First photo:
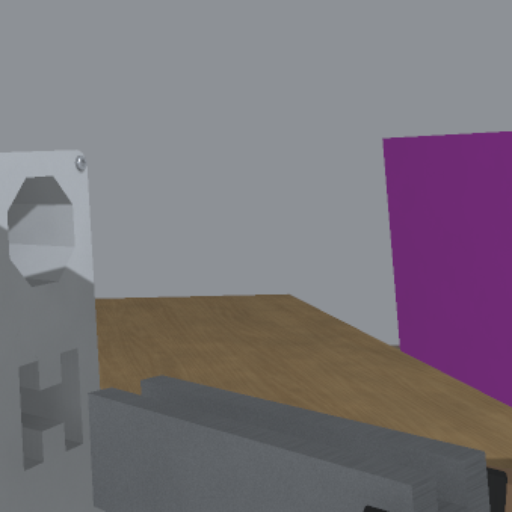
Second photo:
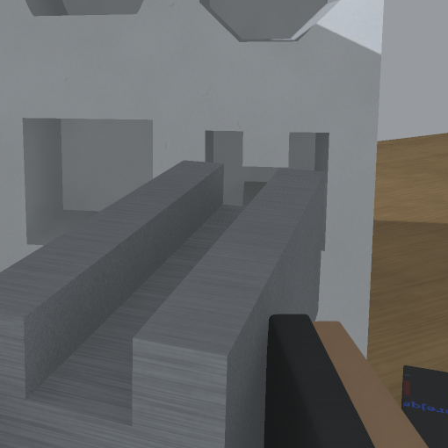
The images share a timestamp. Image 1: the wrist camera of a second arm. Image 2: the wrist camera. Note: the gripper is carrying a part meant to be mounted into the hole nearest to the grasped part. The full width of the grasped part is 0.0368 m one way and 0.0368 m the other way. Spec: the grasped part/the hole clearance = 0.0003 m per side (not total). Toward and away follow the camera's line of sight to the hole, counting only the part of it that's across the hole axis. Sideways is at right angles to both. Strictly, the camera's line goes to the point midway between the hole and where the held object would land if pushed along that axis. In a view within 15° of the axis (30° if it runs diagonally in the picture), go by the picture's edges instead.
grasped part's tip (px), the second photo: (249, 233)
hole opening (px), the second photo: (264, 190)
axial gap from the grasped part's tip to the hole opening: 36.0 mm
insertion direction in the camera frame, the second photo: [0.21, -0.16, 0.97]
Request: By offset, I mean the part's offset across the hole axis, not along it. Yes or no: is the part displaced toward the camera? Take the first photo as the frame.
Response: Yes
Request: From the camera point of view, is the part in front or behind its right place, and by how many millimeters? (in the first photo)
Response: In front, 2.9 mm
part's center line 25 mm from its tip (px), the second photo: (227, 263)
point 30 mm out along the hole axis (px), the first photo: (120, 421)
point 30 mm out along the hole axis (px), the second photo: (266, 216)
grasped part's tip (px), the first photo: (129, 437)
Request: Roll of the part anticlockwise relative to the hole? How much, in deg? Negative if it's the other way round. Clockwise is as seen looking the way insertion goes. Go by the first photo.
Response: -1
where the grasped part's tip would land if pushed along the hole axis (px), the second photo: (250, 199)
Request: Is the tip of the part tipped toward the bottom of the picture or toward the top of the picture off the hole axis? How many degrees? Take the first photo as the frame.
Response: up, 4°
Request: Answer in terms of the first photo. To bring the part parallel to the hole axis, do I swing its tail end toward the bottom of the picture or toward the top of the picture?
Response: up
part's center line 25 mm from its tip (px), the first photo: (187, 457)
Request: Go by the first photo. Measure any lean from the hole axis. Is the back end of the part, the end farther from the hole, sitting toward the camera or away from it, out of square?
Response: Toward the camera
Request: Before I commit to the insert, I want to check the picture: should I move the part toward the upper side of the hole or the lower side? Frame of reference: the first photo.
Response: Move it toward the upper side in the picture.
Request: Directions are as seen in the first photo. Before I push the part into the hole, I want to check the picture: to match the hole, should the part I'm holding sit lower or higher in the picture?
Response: higher
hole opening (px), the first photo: (52, 406)
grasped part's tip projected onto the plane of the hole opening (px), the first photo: (45, 418)
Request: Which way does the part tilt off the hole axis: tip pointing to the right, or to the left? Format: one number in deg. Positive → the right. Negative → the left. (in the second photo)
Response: +11
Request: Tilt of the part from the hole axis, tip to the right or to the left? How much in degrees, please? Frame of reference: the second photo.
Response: right, 11°
